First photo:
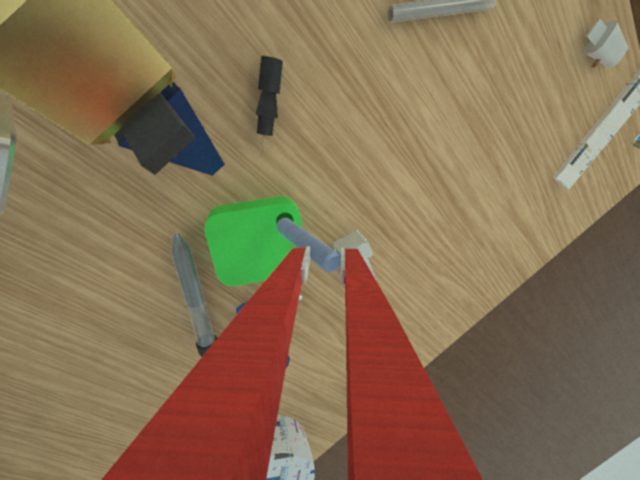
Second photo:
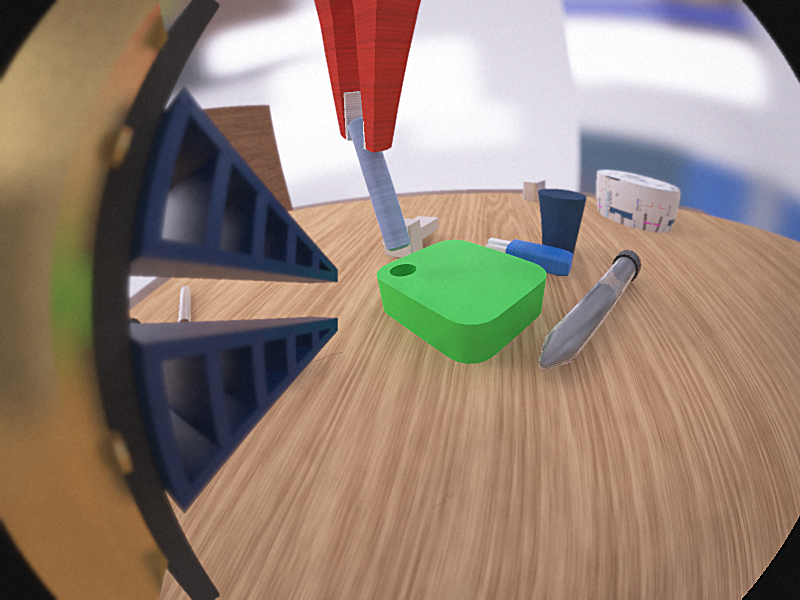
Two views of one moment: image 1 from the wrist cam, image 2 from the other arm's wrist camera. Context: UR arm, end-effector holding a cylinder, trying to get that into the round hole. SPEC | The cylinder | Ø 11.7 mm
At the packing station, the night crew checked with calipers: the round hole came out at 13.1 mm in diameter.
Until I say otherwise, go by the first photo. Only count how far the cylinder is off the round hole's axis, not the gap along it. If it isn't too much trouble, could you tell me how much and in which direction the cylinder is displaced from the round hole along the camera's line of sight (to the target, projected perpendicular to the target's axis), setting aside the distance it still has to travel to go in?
2 mm toward the camera
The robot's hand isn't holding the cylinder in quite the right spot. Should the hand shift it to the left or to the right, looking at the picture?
It should shift it to the right.
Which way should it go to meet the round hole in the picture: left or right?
Right
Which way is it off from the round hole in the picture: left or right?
Left
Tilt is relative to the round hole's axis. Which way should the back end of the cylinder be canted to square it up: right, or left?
It should be canted left.
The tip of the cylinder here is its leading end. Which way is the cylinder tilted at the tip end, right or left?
Left
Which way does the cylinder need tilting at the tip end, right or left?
Right
